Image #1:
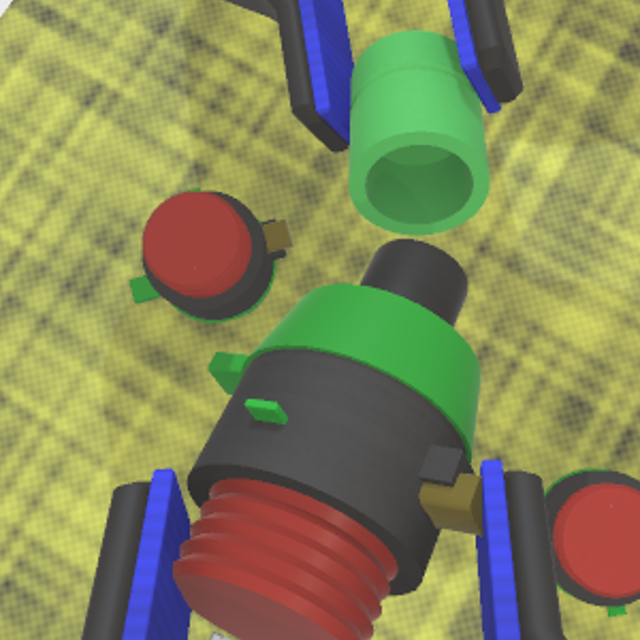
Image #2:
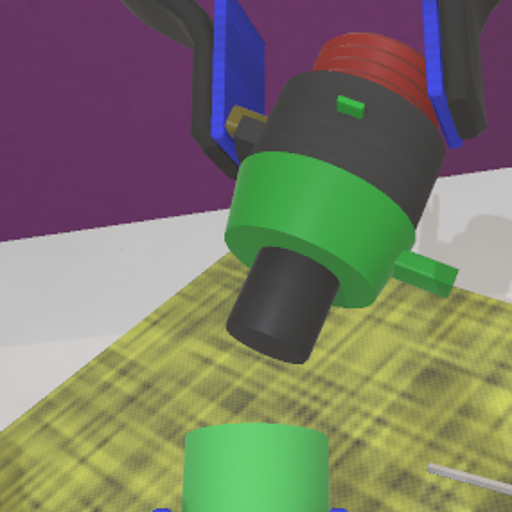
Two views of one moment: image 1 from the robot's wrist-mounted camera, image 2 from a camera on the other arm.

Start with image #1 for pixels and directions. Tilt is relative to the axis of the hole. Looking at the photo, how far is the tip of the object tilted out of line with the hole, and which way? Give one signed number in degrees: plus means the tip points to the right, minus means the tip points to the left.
22°
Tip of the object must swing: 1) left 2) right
1
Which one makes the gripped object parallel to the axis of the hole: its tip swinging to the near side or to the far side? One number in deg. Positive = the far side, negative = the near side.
5
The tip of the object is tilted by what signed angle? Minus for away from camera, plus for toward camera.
+5°
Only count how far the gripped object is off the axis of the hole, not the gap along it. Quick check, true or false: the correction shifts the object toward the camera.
True
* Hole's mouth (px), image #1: [419, 186]
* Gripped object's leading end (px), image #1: [422, 271]
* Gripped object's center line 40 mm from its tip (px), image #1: [289, 561]
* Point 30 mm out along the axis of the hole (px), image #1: [427, 365]
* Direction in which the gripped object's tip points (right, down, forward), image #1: [0.35, -0.74, 0.57]
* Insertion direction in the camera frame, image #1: [-0.03, -0.73, 0.68]
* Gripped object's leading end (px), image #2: [265, 345]
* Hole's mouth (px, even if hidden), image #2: [257, 439]
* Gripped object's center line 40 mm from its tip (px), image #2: [369, 112]
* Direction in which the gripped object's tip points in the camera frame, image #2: [-0.38, 0.88, -0.28]
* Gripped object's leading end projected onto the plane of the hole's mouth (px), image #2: [263, 442]
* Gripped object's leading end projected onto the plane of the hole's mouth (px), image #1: [418, 196]
